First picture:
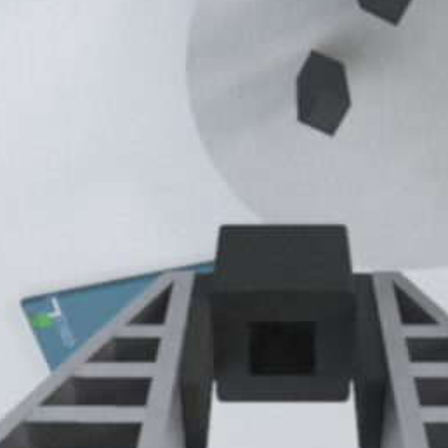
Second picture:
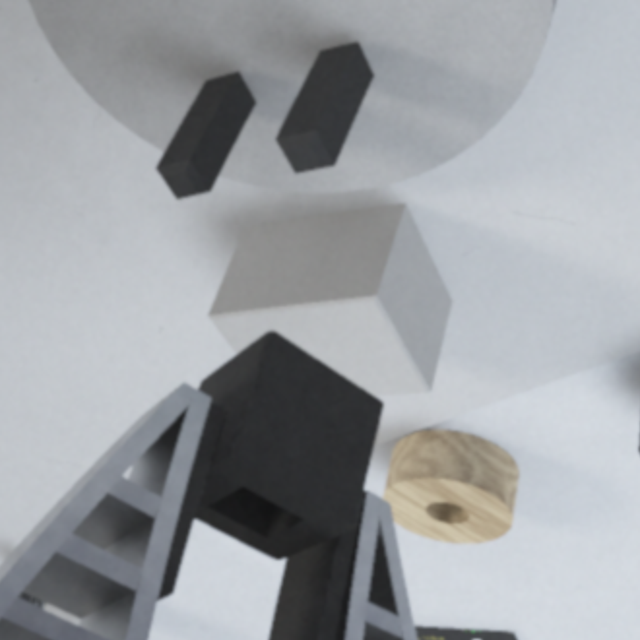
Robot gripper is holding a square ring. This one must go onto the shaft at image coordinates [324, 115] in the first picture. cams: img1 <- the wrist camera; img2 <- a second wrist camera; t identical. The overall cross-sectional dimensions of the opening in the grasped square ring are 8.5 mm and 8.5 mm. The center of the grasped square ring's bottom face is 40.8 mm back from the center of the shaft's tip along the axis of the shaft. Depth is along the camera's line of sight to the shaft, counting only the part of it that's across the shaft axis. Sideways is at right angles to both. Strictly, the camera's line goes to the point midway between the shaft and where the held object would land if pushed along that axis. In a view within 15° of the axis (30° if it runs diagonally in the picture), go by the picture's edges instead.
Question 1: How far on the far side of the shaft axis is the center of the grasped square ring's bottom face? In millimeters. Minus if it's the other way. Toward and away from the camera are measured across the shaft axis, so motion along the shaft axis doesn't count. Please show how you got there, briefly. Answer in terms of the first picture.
The first picture: leading end at (283, 277), shaft at (324, 115)
The second picture: leading end at (290, 391), shaft at (302, 158)
Let g be the gap along the axis, d the offset away from the first picture's camera, and s the offset to the right in the first picture
s ≈ -7.7 mm
In the first picture it looks 21.6 mm out along the axis: 0.38 g + 0.92 d + 0.06 s = 21.6
In the second picture it looks 25.9 mm out along the axis: 0.72 g - 0.67 d - 0.2 s = 25.9
Solving: g = 40.6 mm, d = 7.2 mm
Answer: 7.2
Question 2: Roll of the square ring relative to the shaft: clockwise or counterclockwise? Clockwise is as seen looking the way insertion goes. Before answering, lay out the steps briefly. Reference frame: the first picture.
Across its leading end, its midline runs from (220, 277) to (345, 277)
Matched to the shaft, that would run from (225, 253) to (338, 300)
So it's rolled about 26° counterclockwise
Answer: counterclockwise
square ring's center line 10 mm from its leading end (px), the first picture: (283, 318)
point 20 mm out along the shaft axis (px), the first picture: (330, 163)
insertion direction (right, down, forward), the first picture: [0.00, -0.60, 0.80]
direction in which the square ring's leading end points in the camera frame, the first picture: [0.00, -0.60, 0.80]
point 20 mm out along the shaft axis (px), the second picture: (259, 257)
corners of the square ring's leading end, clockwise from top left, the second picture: (198, 380), (272, 326), (387, 402), (307, 446)
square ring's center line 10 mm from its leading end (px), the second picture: (269, 462)
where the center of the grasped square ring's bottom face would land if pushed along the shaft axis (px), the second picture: (370, 162)
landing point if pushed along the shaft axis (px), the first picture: (283, 155)
